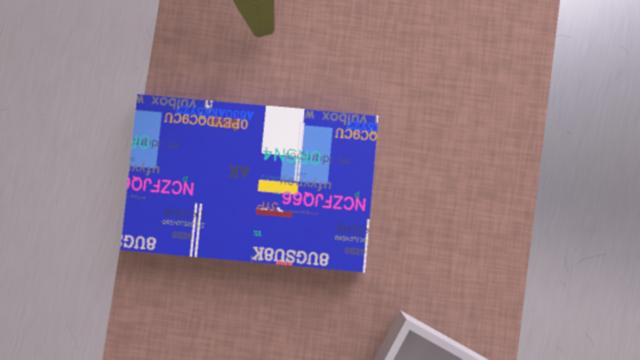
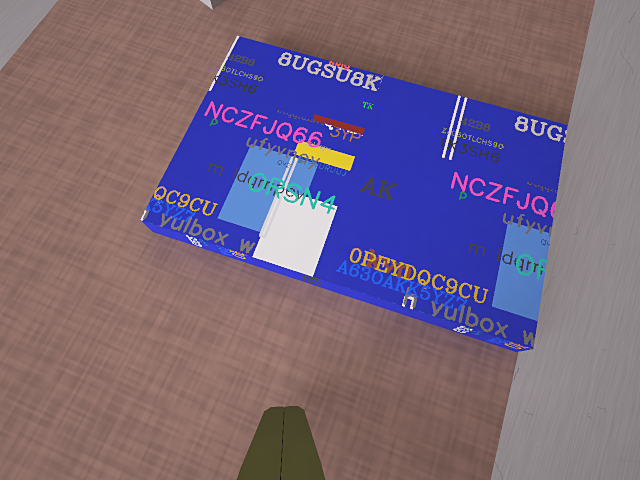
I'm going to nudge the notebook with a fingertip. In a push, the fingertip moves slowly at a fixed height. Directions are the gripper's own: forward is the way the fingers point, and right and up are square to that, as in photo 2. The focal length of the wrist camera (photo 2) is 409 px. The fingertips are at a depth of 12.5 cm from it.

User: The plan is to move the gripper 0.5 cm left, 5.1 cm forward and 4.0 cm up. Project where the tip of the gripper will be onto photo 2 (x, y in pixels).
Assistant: [270, 215]

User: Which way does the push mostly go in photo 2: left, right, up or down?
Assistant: up

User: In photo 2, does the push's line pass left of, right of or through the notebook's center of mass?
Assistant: Left of it

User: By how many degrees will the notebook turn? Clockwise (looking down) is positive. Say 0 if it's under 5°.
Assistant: 13
